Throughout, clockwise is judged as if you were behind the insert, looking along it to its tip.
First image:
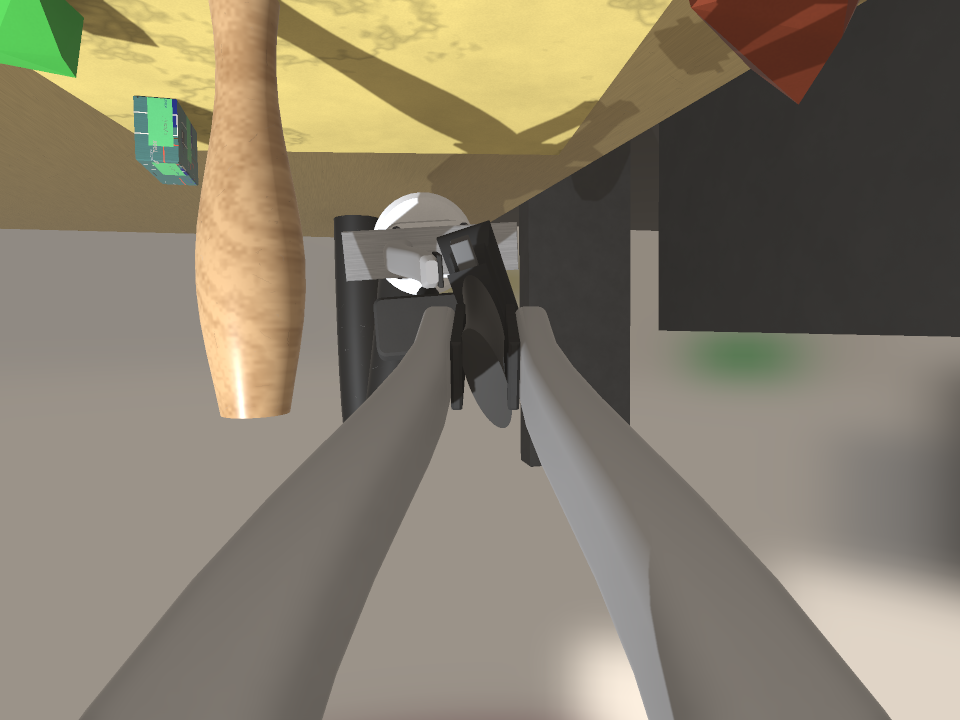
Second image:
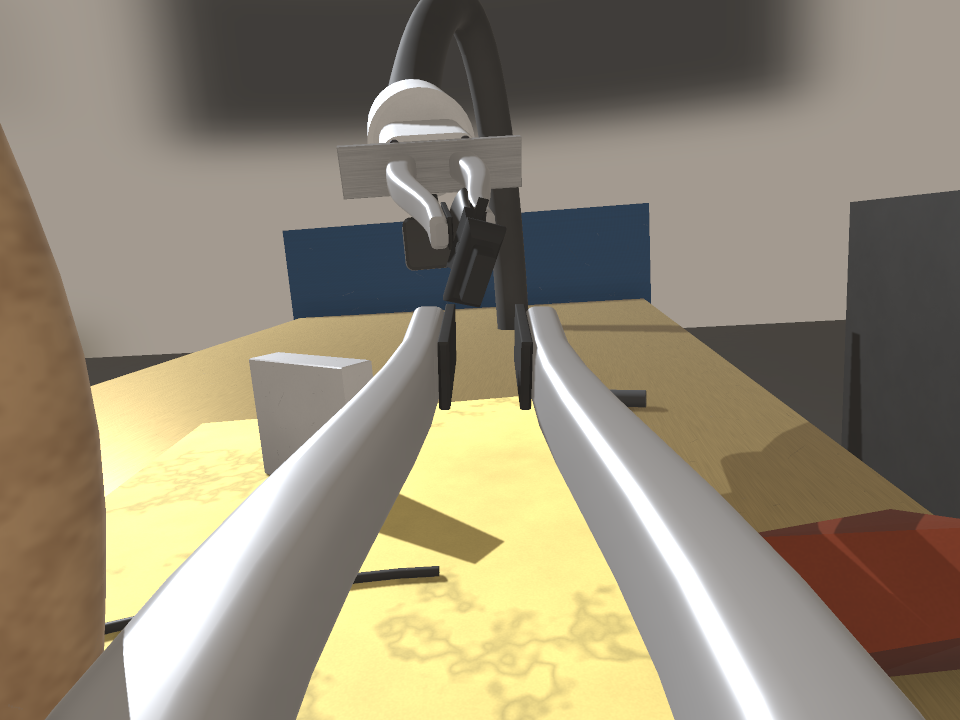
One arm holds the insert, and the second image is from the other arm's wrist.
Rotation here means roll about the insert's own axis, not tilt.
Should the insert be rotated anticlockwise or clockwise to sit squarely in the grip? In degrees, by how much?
18° clockwise
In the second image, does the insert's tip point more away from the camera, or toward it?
Toward
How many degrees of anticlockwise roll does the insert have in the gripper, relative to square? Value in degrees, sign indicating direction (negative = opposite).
18
